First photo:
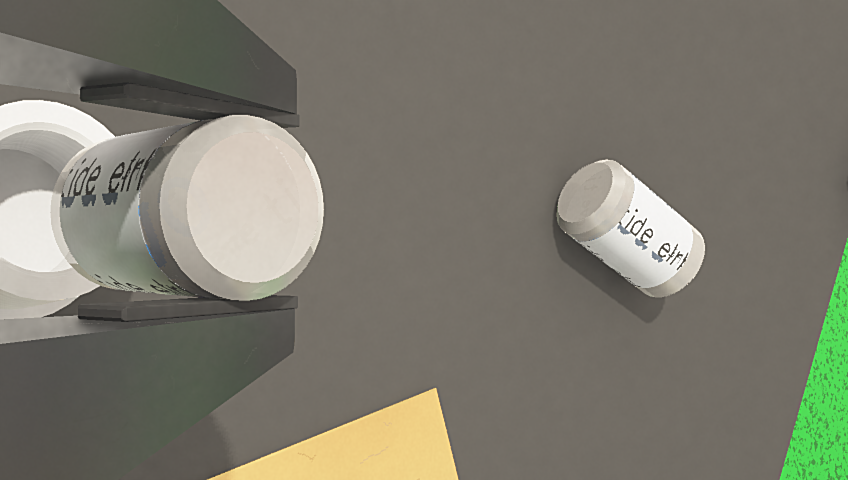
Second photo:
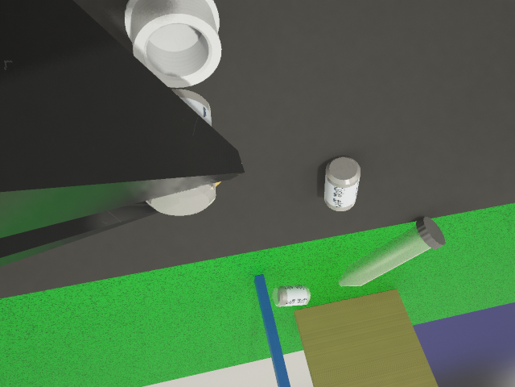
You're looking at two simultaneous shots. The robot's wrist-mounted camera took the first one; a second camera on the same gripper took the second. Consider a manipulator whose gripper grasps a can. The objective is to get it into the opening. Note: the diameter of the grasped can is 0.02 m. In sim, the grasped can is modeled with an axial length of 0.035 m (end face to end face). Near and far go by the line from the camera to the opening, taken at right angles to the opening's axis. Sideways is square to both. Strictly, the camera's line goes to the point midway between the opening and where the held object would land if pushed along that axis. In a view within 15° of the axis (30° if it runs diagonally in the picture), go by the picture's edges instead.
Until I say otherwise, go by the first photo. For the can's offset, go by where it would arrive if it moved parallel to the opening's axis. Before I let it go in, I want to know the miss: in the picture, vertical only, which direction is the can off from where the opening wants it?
Down

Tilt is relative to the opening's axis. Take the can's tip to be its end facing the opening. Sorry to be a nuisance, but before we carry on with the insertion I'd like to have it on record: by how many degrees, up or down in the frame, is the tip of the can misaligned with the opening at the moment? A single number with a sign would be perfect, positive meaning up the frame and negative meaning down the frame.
+7°

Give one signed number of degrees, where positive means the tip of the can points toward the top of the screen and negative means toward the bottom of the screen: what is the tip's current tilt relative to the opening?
7

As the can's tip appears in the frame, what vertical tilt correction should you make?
Tip tilted down

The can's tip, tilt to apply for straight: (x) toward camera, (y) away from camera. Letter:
x

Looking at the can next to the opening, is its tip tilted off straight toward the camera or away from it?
Its tip is tilted off away from the camera.

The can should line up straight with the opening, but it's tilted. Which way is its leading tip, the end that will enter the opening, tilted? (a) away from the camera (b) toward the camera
a
